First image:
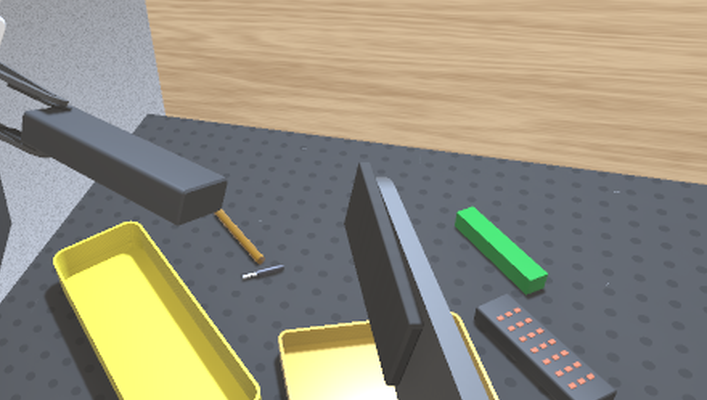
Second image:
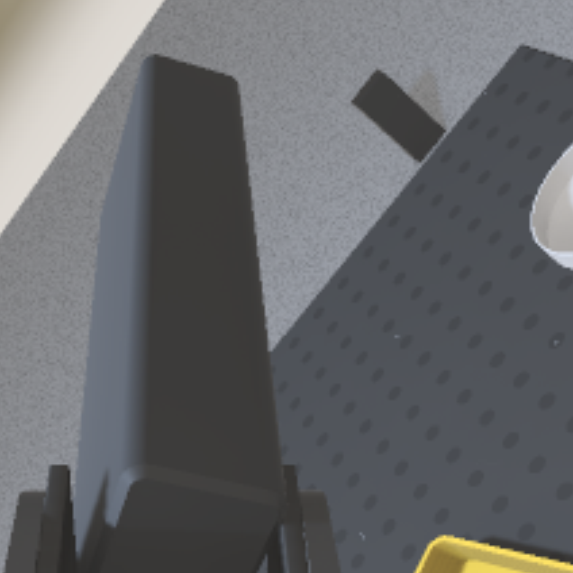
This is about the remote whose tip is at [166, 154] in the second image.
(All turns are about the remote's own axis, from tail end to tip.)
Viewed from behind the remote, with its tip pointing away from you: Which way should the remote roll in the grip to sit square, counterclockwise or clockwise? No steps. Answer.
counterclockwise
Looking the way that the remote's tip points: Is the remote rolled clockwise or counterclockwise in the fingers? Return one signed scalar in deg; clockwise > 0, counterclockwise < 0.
16
